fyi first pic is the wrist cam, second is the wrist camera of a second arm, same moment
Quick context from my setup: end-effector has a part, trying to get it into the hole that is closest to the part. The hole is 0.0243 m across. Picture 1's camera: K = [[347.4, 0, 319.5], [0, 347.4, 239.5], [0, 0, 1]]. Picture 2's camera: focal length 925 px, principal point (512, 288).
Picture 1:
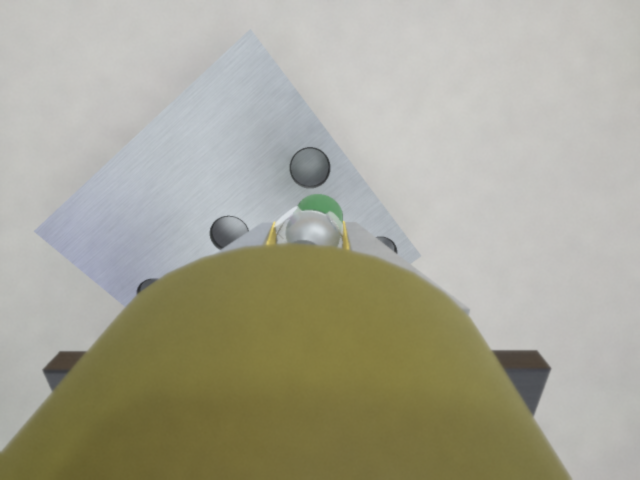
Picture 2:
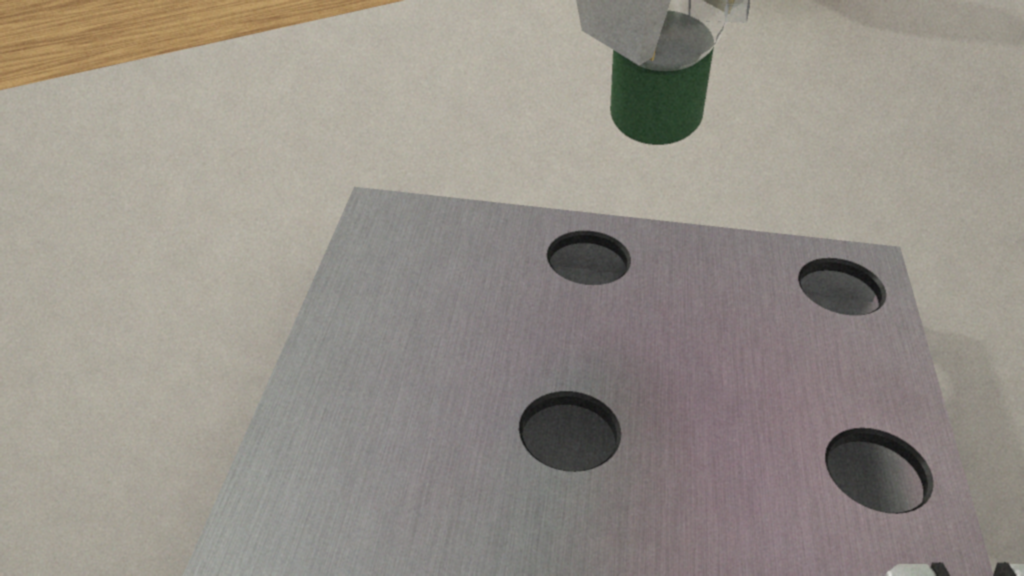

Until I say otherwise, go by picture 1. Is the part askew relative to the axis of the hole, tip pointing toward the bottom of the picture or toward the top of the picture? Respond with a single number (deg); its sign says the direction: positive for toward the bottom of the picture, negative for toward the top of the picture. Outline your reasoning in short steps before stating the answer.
Tip at (319, 216)
30 mm back along its center line: (310, 241)
If it were straight, that would be at (325, 236)
The difference has a component of 5.8 px toward the bottom of the picture
At about 2.27 px/mm, that's 5.8 / 2.27 = 2.6 mm
Its rear end leans asin(2.6 / 30) = 5° that way, so its tip points toward the top of the picture
Answer: -5
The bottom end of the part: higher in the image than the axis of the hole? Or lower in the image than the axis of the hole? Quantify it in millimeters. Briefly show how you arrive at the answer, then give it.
Tip at (319, 216), hole at (310, 168)
Gap along the axis ≈ 58.1 mm
Pushed straight in, it lands at (312, 192)
Its miss has a component of 24.0 px toward the bottom of the picture
Scale that way ≈ 1.55 px/mm
Offset = 24.0 / 1.55 = 15.5 mm
Answer: lower, 15.5 mm
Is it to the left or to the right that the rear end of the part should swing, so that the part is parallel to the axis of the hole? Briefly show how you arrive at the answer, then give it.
Tip at (319, 216)
30 mm back along its center line: (310, 241)
If it were straight, that would be at (325, 236)
The difference has a component of 14.6 px to the left
At about 2.4 px/mm, that's 14.6 / 2.4 = 6.1 mm
Its rear end leans asin(6.1 / 30) = 12° that way, so its tip points to the right
Answer: right
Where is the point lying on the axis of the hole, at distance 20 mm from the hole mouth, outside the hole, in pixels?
(312, 173)
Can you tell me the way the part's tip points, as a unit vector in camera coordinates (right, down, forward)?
[0.12, -0.41, 0.90]
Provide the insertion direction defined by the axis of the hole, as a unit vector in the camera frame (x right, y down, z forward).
[-0.08, -0.34, 0.94]
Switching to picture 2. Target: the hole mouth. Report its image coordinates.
(588, 256)
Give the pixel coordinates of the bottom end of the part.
(656, 113)
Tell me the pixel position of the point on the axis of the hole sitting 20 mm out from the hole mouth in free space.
(595, 205)
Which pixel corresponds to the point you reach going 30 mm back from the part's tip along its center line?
(665, 18)
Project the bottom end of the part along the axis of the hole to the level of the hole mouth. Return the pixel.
(628, 280)
